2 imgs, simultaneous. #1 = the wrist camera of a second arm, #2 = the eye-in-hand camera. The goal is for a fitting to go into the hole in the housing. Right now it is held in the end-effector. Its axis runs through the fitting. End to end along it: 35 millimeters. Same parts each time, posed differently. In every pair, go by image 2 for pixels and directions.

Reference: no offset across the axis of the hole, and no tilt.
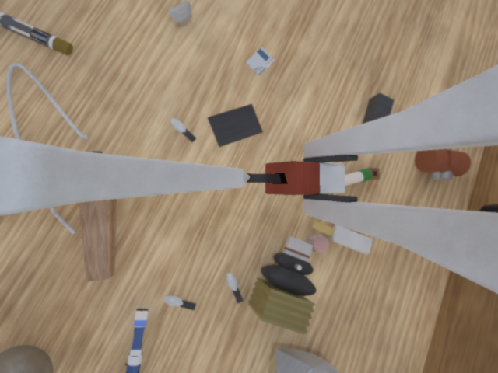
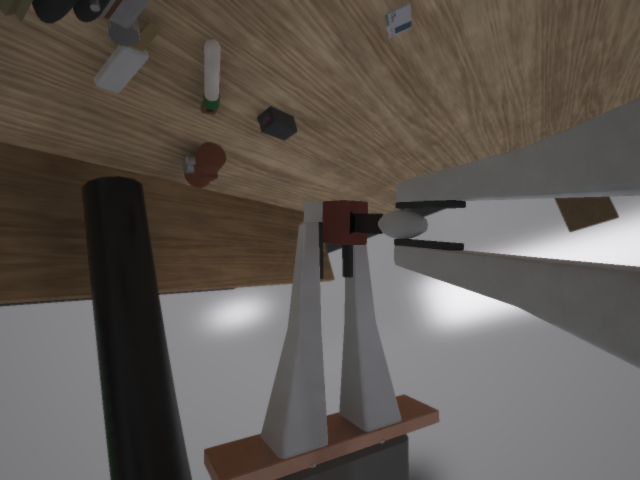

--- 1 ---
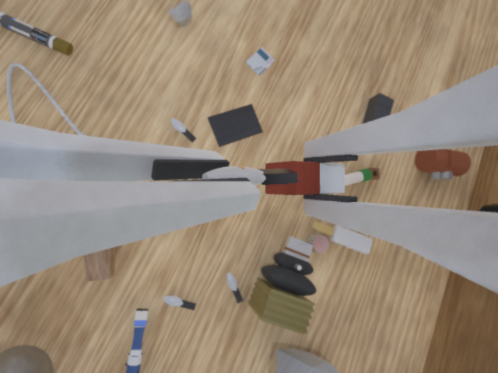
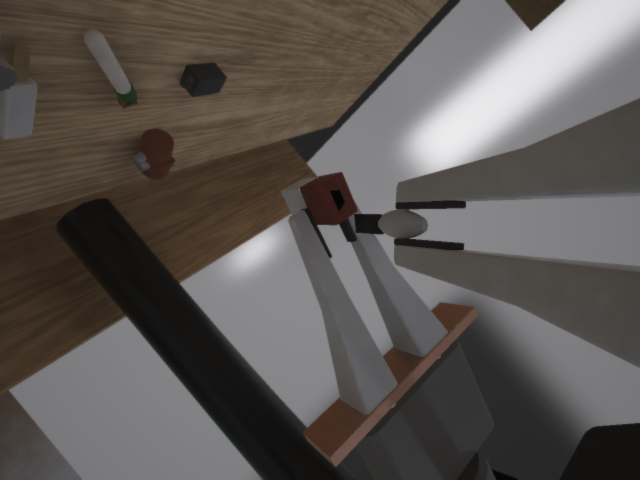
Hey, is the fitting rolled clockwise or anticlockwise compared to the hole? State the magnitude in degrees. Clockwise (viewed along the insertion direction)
clockwise, 20°
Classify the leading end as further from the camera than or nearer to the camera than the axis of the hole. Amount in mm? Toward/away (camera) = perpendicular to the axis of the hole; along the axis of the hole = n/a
further, 5.9 mm
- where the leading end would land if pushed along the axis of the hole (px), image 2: (351, 222)

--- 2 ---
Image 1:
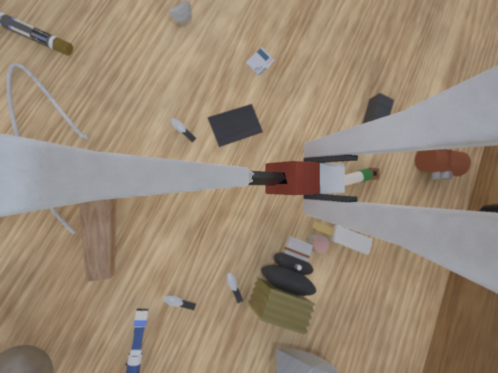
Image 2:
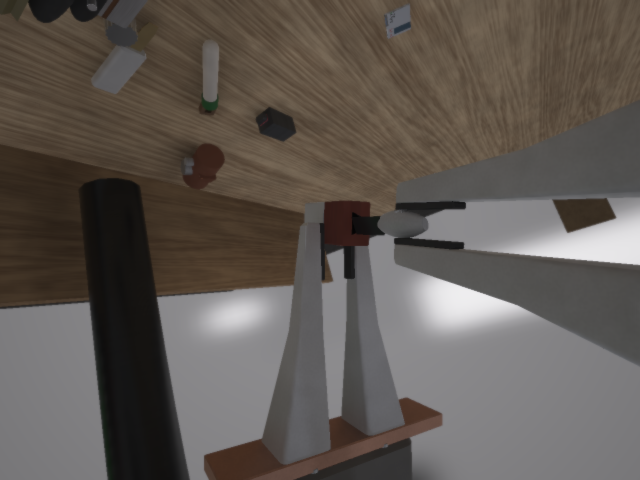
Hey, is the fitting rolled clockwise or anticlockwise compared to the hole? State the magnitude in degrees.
anticlockwise, 22°
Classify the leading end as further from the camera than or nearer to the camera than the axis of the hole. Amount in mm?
0.0 mm
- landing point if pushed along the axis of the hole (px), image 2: (356, 224)

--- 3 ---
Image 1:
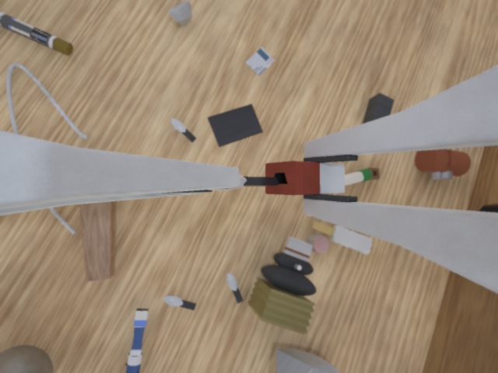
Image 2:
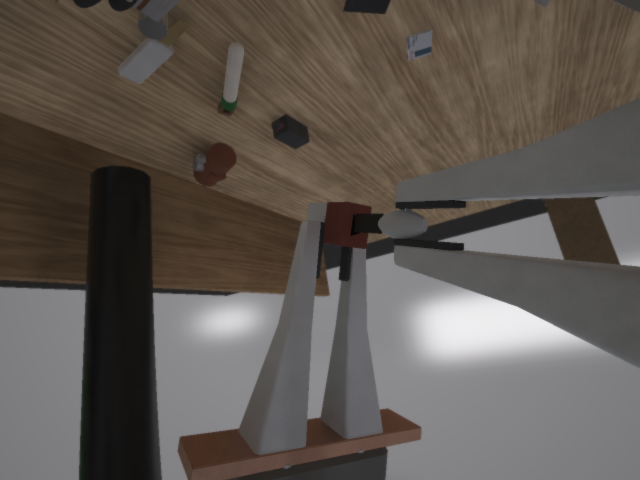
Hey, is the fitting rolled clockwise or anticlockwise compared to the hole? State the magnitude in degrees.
anticlockwise, 3°
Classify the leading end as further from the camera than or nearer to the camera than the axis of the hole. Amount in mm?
nearer, 1.3 mm
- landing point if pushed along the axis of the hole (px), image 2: (354, 222)

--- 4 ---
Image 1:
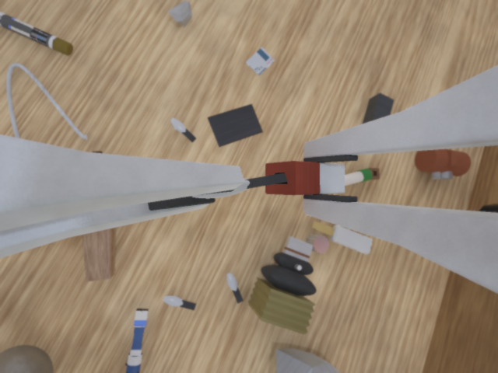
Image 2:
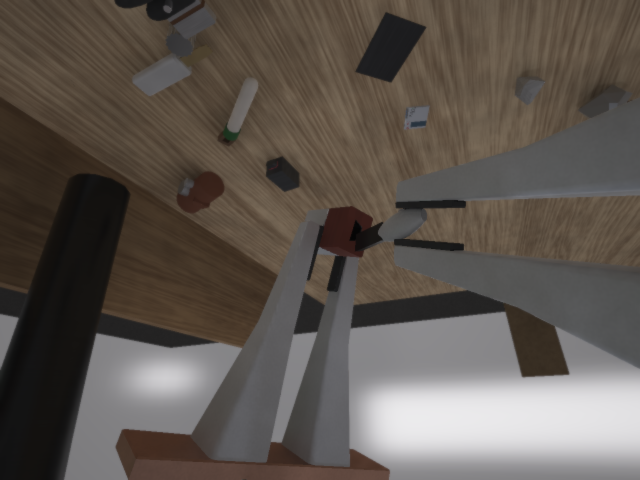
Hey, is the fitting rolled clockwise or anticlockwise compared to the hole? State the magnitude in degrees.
anticlockwise, 3°
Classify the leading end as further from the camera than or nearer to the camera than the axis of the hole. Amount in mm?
nearer, 1.7 mm
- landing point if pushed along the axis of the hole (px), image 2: (353, 244)
